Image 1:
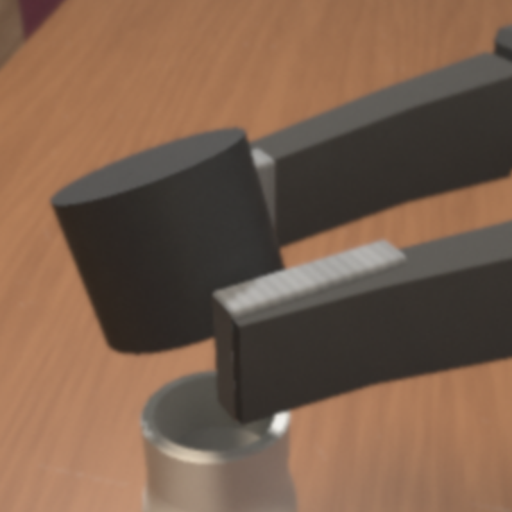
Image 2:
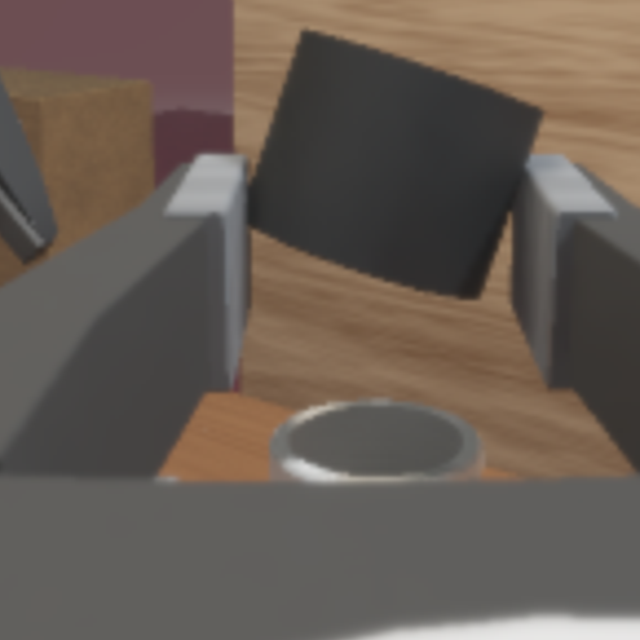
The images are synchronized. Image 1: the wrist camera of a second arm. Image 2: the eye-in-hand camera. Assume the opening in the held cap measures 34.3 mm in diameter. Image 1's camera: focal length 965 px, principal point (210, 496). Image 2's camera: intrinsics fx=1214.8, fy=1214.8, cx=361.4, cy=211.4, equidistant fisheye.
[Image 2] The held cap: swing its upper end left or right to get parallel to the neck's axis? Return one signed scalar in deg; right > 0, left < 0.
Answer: -18

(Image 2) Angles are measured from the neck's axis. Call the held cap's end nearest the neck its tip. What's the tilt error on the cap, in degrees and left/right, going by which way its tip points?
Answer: 18° left

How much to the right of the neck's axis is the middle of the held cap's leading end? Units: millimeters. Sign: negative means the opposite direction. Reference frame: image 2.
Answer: -3

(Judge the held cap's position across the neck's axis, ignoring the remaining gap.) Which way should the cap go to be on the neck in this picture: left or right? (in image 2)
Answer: right

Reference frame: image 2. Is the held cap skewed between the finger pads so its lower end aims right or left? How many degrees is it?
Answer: left, 19°

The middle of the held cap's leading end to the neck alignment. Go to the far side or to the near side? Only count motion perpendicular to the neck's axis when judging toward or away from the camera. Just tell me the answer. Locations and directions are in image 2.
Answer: near side

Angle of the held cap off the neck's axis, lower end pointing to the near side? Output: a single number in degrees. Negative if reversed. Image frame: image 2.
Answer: 9

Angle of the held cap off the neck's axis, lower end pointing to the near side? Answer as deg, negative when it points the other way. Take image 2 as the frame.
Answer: 9
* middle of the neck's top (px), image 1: (214, 412)
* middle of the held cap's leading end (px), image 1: (197, 311)
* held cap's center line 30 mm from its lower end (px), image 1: (146, 164)
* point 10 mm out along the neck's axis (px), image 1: (212, 376)
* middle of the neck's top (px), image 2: (376, 439)
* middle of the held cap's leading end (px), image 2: (360, 256)
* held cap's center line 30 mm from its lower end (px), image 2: (423, 70)
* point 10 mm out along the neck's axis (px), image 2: (376, 380)
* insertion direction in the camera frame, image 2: [0.00, 0.97, 0.23]
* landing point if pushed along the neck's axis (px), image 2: (360, 429)
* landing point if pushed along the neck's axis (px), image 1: (204, 423)

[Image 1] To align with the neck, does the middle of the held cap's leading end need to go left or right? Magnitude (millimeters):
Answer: right, 2 mm

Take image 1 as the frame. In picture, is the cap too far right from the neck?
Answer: No
